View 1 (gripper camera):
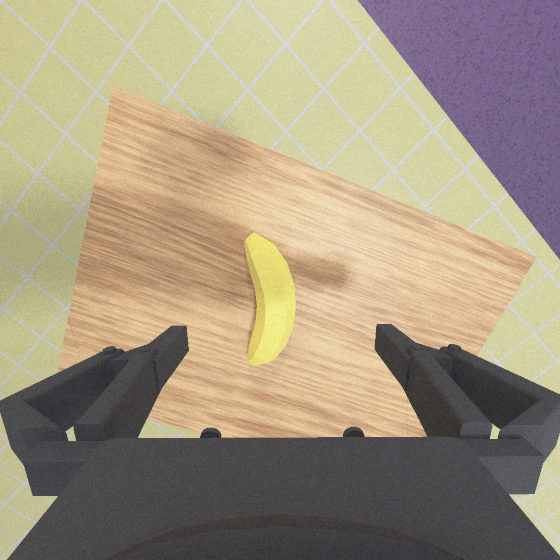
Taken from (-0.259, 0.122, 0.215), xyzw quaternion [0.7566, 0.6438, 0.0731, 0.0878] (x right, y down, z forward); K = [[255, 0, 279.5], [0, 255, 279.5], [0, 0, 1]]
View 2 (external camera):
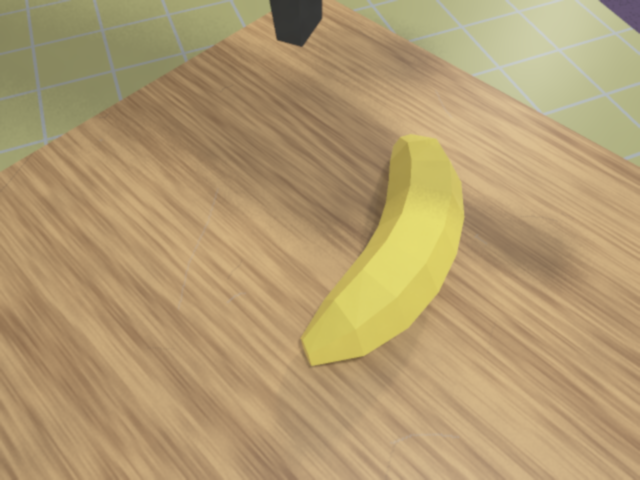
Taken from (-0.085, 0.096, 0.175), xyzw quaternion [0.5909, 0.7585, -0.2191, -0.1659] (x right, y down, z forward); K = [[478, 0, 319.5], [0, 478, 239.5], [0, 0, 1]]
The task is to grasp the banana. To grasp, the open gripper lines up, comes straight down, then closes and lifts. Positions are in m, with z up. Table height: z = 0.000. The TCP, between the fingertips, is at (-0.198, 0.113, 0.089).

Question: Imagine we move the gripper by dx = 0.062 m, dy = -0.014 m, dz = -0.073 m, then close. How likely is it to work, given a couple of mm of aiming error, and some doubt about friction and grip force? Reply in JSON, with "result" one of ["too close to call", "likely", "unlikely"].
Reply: {"result": "unlikely"}

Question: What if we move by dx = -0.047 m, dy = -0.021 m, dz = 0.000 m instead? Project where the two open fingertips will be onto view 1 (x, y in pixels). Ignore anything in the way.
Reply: (123, 259) and (325, 258)

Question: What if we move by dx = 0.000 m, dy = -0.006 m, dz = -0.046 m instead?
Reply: (203, 310) and (344, 309)
